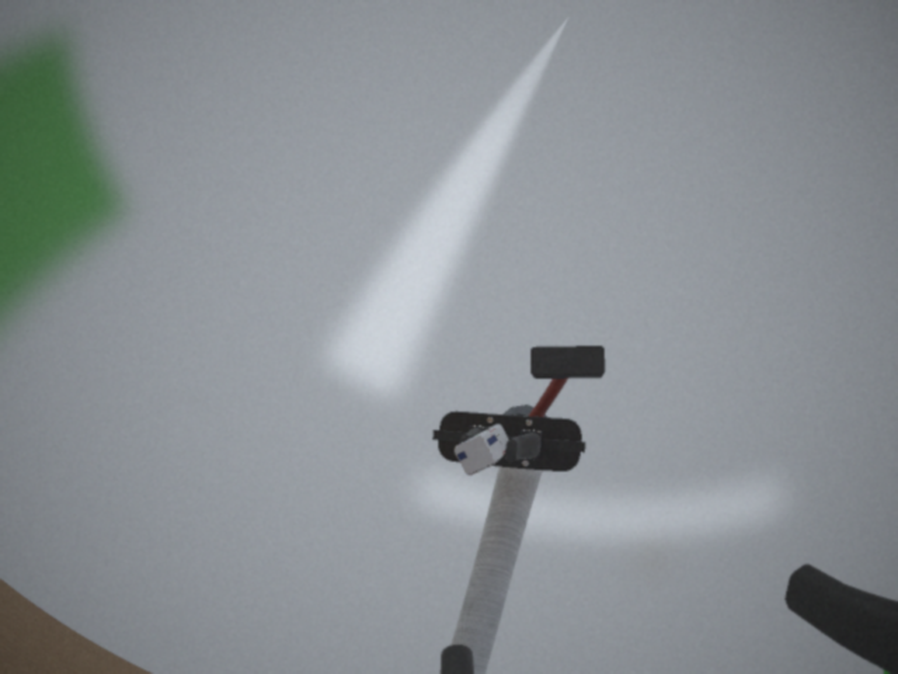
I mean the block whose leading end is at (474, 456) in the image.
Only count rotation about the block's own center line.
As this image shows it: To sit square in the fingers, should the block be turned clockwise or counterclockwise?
clockwise
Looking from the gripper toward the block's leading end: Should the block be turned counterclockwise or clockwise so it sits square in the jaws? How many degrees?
31° counterclockwise
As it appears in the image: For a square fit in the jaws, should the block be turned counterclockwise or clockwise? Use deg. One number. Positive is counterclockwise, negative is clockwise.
-31
